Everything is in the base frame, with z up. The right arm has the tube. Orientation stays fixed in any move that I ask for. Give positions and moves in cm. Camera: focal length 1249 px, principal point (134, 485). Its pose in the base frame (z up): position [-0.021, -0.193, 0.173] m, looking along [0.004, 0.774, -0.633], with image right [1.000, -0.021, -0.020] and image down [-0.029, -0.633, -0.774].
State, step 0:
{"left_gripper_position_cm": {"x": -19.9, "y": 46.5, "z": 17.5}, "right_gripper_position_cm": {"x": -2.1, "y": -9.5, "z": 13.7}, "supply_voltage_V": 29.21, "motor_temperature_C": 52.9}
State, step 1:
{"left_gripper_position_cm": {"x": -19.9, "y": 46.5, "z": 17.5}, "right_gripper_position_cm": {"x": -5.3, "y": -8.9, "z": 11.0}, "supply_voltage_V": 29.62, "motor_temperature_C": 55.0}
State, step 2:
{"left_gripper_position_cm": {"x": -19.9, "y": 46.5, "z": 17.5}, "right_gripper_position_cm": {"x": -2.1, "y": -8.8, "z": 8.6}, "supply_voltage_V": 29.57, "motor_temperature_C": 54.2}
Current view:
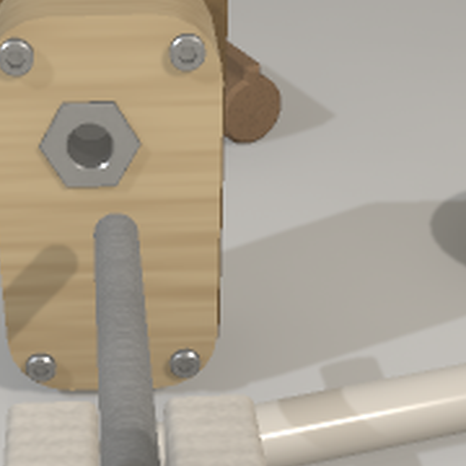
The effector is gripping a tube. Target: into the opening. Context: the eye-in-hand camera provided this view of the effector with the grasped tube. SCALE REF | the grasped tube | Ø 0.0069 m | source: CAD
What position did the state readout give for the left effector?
{"x": -19.9, "y": 46.5, "z": 17.5}

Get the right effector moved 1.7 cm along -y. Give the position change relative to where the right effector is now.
{"x": 0.0, "y": -1.7, "z": 0.0}
